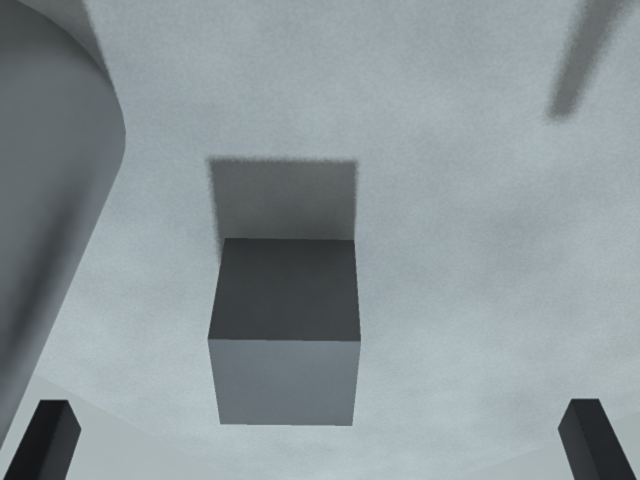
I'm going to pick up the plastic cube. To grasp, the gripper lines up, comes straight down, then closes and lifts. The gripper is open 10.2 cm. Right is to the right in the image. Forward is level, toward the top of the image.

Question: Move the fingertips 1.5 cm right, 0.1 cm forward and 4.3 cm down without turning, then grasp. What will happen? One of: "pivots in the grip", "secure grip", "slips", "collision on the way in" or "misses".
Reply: slips

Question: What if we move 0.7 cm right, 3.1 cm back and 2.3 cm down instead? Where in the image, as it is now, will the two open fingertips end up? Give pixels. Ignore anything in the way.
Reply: [156, 405] and [535, 405]

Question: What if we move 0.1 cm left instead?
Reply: [69, 415] and [558, 414]

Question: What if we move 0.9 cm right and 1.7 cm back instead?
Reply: [135, 457] and [584, 456]

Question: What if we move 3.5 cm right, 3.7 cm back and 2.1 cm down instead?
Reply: [262, 421] and [633, 421]

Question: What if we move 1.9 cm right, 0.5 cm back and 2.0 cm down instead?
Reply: [185, 354] and [613, 354]
